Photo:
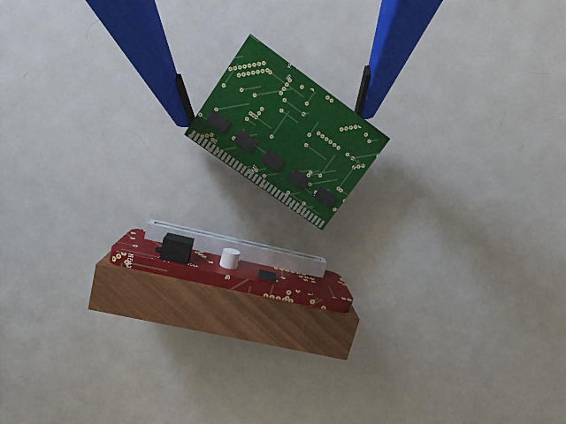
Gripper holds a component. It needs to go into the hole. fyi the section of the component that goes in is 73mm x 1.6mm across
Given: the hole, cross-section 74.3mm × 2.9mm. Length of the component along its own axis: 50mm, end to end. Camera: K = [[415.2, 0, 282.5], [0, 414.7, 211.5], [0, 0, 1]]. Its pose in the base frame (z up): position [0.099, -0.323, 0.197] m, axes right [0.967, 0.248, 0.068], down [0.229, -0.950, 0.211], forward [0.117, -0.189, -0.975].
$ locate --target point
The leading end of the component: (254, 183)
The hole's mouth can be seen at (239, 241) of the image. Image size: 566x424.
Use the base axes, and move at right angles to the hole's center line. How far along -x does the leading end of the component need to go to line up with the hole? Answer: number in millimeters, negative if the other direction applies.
0.6
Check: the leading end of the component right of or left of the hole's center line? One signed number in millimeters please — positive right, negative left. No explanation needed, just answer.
0.5
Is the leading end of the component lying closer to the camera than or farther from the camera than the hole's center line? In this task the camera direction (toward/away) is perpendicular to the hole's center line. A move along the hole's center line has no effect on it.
farther
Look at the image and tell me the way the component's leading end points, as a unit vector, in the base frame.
[-0.36, -0.93, -0.01]
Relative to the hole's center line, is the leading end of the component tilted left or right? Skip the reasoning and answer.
left
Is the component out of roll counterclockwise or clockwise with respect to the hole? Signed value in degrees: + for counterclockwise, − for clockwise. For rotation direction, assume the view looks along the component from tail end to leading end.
-3
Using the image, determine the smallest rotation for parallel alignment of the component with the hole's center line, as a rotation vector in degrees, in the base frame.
[-1, 0, 21]
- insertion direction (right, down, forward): [-0.25, 0.95, 0.19]
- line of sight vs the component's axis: 83°
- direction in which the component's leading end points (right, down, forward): [-0.58, 0.80, 0.14]
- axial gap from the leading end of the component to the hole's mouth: 25.7 mm
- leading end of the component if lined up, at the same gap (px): (253, 184)
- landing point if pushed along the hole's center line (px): (241, 238)
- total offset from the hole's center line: 4.6 mm
